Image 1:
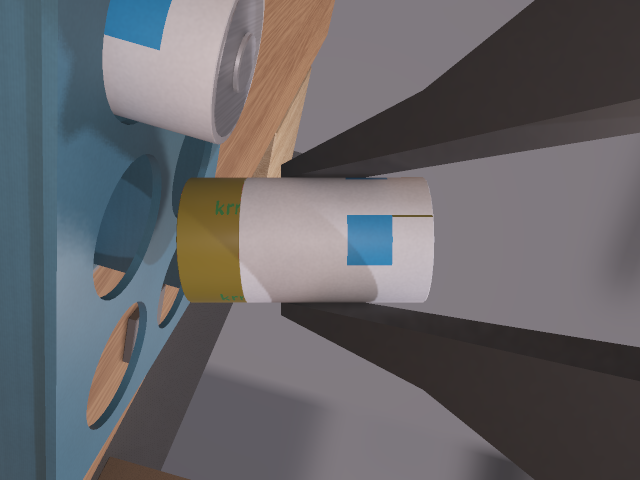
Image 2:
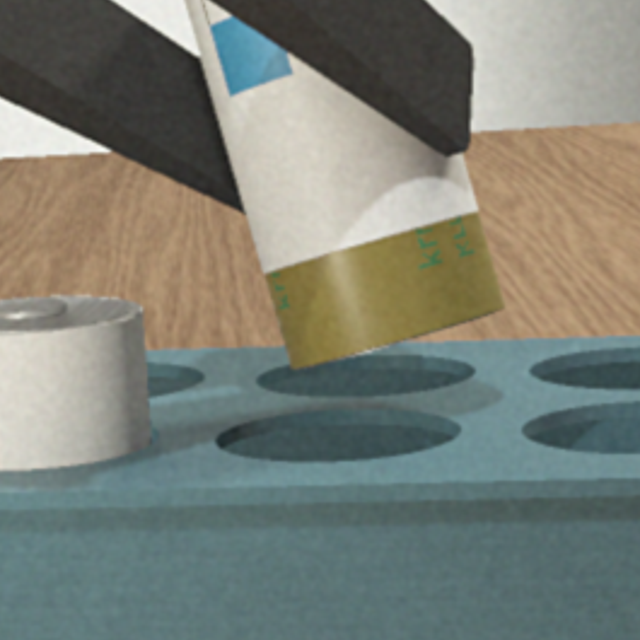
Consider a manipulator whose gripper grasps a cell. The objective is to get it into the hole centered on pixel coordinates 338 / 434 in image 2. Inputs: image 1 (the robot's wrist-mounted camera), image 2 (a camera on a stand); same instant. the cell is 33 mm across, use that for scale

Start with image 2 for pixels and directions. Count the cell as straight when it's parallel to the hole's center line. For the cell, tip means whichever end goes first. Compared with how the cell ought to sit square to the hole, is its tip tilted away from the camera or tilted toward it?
Toward it

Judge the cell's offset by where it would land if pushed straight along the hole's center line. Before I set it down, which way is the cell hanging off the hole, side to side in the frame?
Right

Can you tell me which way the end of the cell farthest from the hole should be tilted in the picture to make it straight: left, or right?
Right

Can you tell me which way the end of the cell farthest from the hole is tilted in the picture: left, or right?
Left

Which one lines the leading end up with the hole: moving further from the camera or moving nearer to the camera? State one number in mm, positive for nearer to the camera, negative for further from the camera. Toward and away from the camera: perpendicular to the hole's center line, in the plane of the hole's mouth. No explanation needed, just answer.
+13.8

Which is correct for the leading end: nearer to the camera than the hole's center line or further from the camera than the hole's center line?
Further
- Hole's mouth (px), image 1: (131, 227)
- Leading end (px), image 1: (192, 239)
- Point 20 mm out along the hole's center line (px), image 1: (213, 251)
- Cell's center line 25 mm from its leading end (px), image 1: (286, 239)
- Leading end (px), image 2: (399, 340)
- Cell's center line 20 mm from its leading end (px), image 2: (361, 209)
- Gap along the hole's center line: 10.8 mm
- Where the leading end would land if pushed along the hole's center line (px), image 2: (402, 411)
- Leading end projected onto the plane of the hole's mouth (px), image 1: (153, 228)
